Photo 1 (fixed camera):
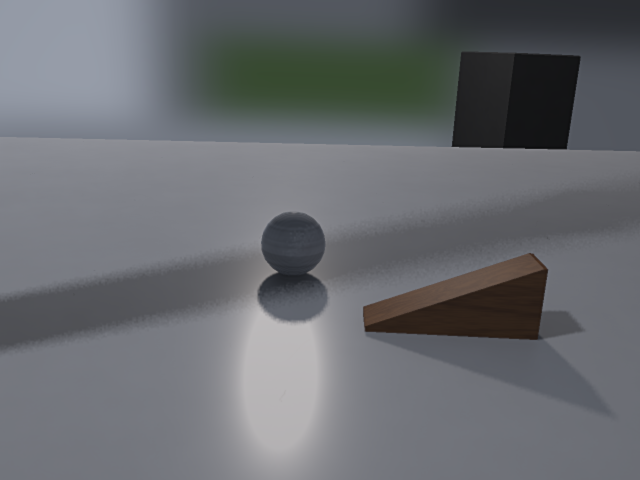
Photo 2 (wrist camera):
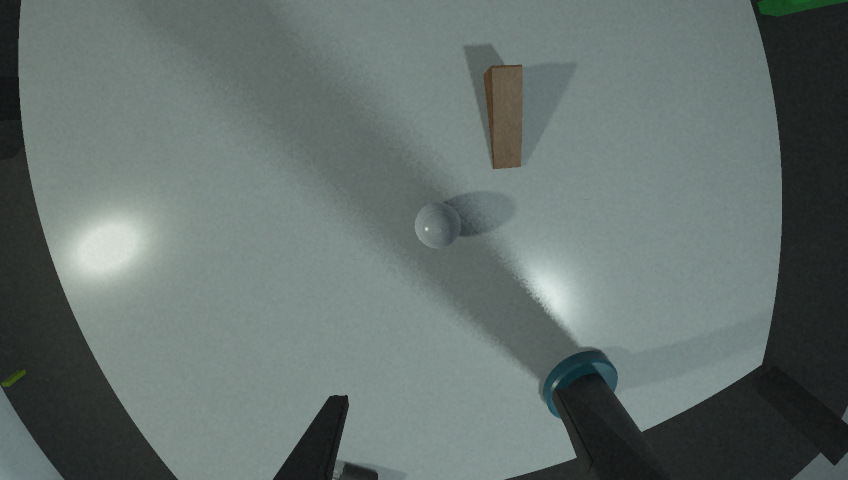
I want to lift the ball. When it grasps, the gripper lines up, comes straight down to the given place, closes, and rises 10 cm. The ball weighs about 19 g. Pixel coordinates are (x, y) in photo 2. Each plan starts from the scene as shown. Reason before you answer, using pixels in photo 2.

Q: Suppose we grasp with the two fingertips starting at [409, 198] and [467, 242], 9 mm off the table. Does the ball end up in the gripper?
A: Way in: clear.
The fingers overlap it by 30 mm from their tips.
Width at the pads: 38 mm
Once gripped, the pads press on it head-on.
Weight: about 19 g
Center of mass: [437, 225], 2 mm horizontally from the middle of where it's gripped
The pads can hold that.
Answer: Yes.

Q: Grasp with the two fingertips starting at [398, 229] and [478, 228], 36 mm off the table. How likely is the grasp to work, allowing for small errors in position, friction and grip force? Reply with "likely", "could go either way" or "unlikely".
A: Way in: clear.
The fingers overlap it by 3 mm from their tips.
They meet a corner or a slope.
That's too steep for friction to hold.
Answer: unlikely

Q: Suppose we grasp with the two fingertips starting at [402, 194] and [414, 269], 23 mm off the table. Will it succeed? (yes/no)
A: Way in: clear.
Between the pads: nothing. They close 4 mm to the side of it.
Answer: no

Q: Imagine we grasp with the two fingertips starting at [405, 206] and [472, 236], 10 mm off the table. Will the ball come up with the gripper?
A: Way in: clear.
The fingers overlap it by 29 mm from their tips.
Width at the pads: 38 mm
Once gripped, the pads press on it head-on.
Weight: about 19 g
Center of mass: [437, 225], 2 mm horizontally from the middle of where it's gripped
The pads can hold that.
Answer: Yes.

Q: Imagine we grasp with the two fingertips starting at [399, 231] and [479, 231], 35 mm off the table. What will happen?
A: Way in: clear.
The fingers overlap it by 4 mm from their tips.
They meet a corner or a slope.
That's too steep for friction to hold.
Answer: It slips out of the fingers as they lift.
